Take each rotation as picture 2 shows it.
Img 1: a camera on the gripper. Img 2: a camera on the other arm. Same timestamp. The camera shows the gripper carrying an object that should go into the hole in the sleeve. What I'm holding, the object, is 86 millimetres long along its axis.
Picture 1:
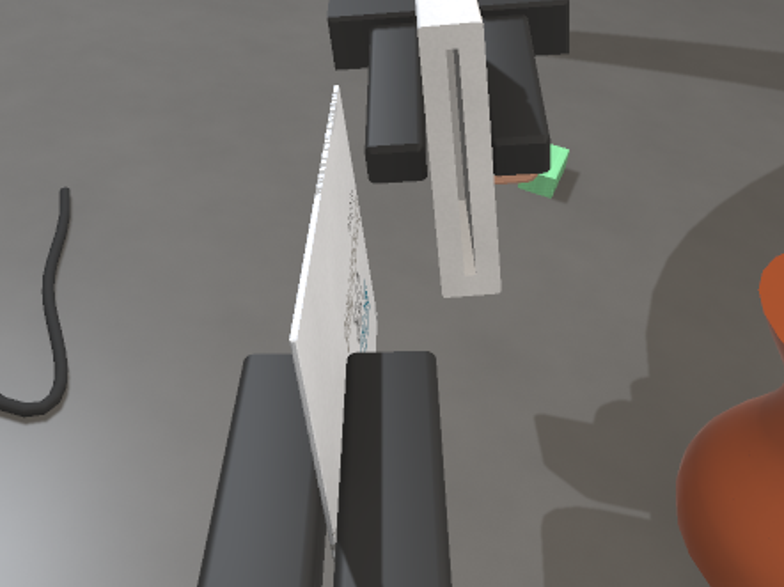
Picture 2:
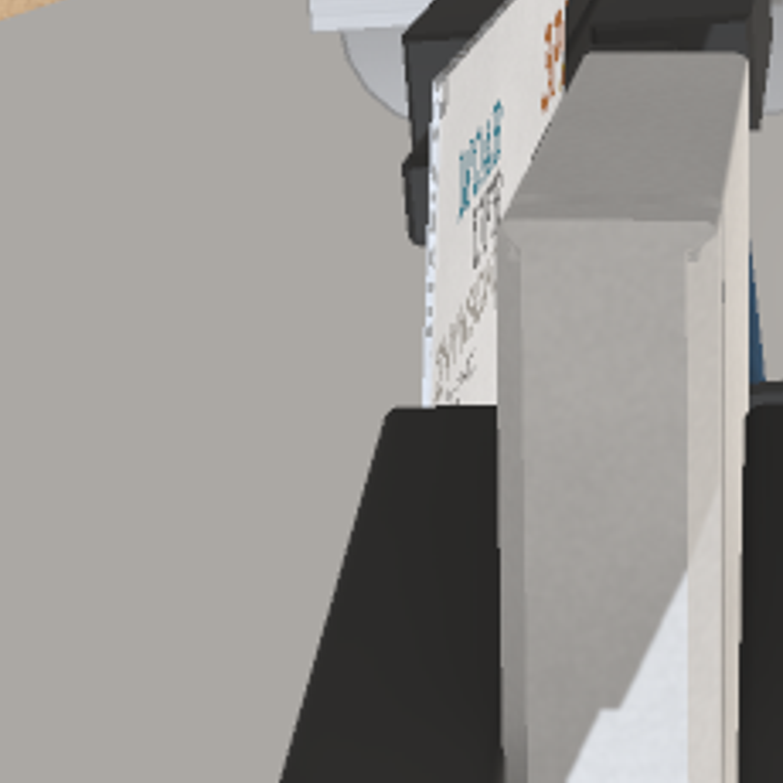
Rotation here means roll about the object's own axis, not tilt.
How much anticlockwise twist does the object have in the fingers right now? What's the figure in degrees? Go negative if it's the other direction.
-6
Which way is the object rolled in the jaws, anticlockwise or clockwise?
clockwise
